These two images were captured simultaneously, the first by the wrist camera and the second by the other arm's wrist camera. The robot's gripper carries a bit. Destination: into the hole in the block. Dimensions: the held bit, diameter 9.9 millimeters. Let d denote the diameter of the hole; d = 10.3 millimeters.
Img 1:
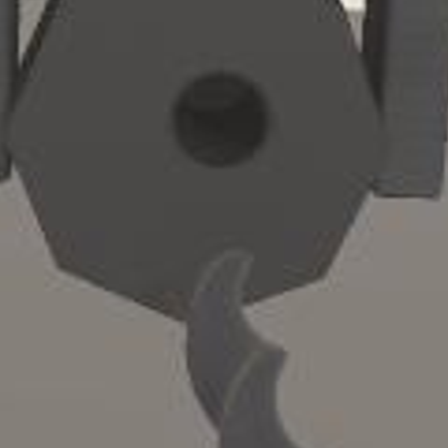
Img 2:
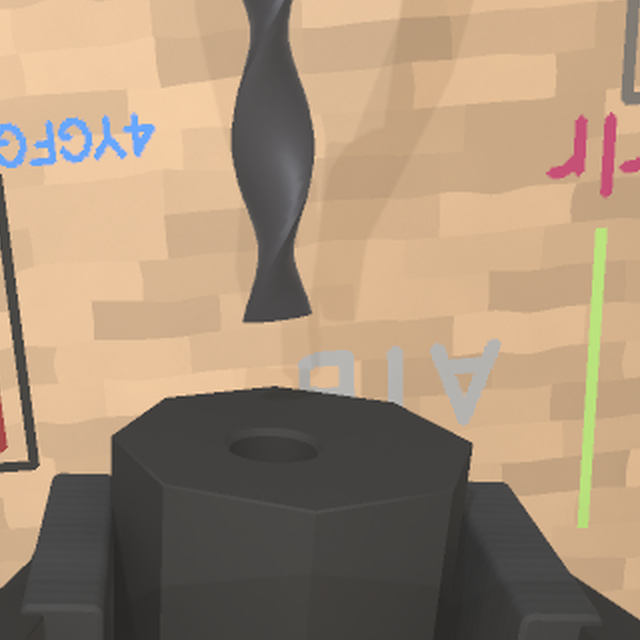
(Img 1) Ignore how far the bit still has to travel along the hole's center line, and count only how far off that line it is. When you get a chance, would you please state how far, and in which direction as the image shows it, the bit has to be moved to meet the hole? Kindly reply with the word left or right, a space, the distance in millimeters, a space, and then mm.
right 3.8 mm
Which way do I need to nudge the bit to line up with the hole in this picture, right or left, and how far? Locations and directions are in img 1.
Right, 3.8 mm
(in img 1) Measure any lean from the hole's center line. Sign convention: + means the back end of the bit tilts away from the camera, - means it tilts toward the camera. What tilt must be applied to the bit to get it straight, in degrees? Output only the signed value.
-4
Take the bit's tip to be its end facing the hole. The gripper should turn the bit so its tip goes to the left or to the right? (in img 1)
So the tip goes to the right.
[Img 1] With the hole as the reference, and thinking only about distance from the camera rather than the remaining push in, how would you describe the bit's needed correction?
Closer to the camera
